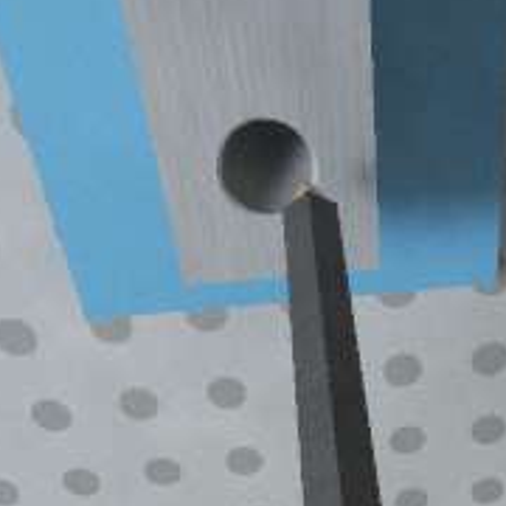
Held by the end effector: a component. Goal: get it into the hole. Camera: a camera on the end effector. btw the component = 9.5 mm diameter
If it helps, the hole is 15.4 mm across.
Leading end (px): [307, 183]
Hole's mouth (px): [267, 170]
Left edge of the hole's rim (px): [220, 172]
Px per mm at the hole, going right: 6.1
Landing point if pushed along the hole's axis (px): [304, 158]
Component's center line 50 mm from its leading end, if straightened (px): [328, 372]

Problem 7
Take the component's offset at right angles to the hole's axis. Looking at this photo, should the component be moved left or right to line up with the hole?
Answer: It should be moved left.

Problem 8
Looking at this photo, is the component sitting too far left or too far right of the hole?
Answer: It's sitting too far right.

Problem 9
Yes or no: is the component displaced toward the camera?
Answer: Yes

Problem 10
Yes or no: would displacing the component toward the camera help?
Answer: No

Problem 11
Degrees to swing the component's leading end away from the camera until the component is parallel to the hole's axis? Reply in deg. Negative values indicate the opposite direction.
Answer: 0
